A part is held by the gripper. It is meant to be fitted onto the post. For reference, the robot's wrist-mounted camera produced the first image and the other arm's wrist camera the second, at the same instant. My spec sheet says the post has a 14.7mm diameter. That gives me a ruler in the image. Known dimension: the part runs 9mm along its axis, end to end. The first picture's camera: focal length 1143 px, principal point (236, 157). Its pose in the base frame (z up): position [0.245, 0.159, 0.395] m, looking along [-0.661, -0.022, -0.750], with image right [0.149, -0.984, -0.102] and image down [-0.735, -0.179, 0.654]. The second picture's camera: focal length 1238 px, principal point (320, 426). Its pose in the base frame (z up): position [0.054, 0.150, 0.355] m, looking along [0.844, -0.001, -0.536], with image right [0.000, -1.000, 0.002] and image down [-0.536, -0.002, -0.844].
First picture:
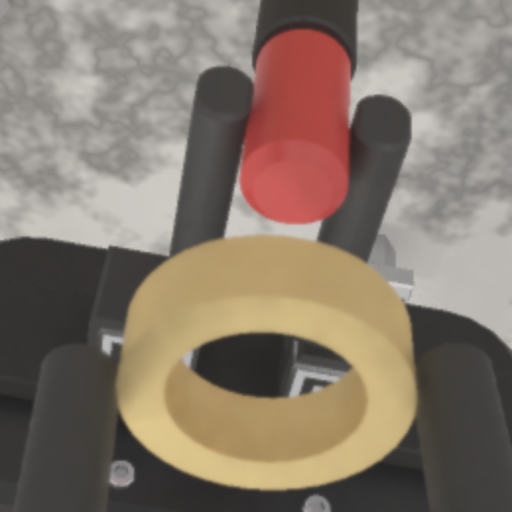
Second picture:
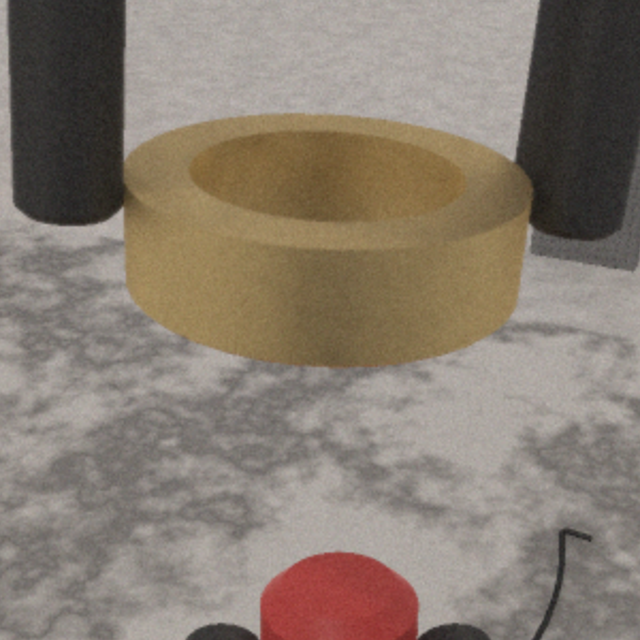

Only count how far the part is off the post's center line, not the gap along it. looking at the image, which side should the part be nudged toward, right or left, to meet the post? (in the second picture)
right
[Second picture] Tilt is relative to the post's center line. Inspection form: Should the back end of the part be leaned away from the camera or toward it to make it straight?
The back end should be leaned 1.9° away from the camera.
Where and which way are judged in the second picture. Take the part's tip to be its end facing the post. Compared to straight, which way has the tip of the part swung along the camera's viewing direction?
Away from the camera
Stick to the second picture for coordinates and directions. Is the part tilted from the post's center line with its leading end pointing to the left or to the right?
Left
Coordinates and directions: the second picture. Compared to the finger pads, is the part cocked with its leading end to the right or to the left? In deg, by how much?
2.6° right
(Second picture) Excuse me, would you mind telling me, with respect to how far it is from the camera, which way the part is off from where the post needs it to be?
Too far from the camera
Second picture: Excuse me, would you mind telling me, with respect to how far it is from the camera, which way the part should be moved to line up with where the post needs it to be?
Nearer the camera
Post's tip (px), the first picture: (292, 192)
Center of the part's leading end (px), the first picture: (268, 336)
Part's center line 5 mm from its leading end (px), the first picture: (266, 371)
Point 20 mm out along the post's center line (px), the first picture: (283, 296)
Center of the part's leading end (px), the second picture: (322, 279)
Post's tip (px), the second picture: (339, 584)
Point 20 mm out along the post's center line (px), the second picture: (341, 389)
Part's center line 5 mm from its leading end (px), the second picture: (325, 221)
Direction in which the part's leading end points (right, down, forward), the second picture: [-0.05, 0.86, 0.50]
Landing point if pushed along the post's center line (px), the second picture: (322, 571)
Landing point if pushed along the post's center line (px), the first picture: (283, 178)
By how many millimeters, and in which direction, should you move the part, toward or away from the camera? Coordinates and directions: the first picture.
2 mm away from the camera
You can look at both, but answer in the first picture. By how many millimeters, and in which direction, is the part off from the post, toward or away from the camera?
2 mm toward the camera
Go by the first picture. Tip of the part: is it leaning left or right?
Left.
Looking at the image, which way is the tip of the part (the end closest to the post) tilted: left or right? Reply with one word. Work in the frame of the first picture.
left
